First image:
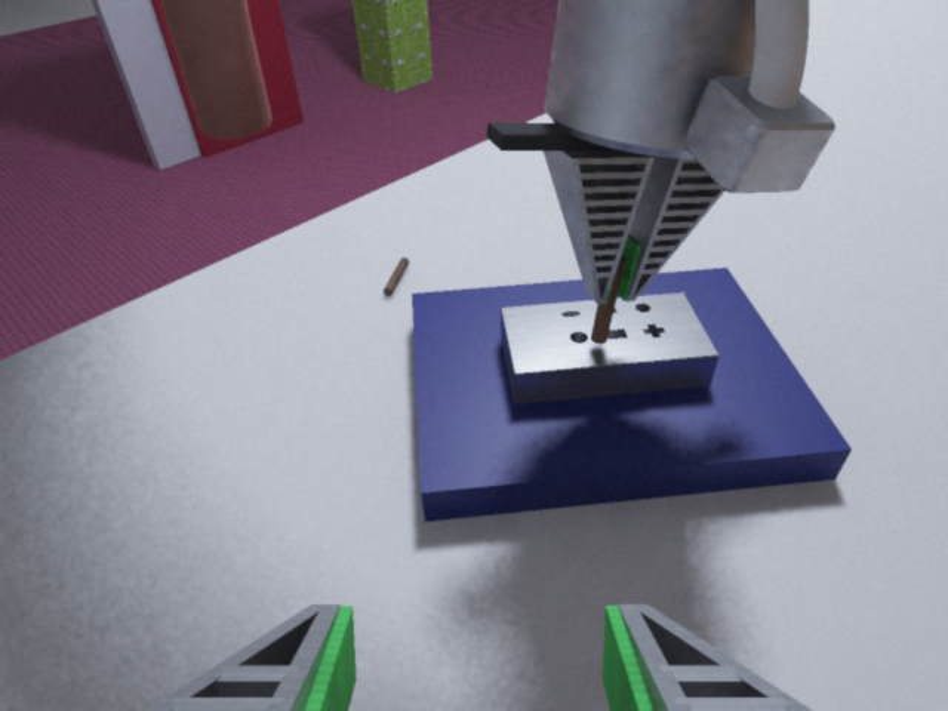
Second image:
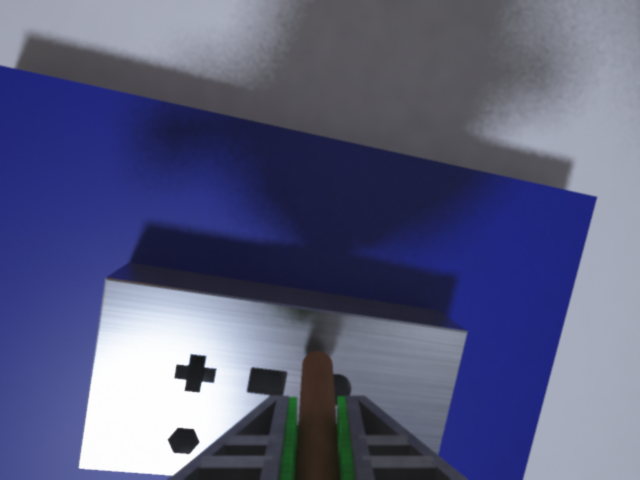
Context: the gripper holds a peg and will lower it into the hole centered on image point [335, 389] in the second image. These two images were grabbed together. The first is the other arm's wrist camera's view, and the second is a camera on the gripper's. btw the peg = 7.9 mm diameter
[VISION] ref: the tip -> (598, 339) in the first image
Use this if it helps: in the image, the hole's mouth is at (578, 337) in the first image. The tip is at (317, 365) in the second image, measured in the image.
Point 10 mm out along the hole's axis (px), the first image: (580, 321)
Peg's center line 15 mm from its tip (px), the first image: (604, 312)
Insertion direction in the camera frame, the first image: [0.03, 0.74, 0.67]
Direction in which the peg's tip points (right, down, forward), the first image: [-0.09, 0.83, 0.56]
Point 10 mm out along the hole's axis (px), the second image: (342, 409)
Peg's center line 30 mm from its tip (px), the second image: (317, 448)
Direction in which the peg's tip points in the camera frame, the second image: [0.00, -0.23, 0.97]
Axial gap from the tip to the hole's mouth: 4.7 mm
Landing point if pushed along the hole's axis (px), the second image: (314, 357)
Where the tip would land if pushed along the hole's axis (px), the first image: (597, 347)
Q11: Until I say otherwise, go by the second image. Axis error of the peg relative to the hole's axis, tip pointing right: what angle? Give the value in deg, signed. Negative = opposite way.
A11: 10
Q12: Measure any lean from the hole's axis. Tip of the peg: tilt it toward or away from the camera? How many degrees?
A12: Away, 3°
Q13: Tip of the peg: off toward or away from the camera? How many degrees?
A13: Toward, 3°
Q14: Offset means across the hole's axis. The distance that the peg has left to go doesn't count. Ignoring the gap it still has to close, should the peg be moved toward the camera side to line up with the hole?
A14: No
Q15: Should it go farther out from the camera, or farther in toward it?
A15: Farther out from the camera, 10.8 mm.
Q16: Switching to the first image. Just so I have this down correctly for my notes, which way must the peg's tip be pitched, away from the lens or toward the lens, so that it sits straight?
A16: Away
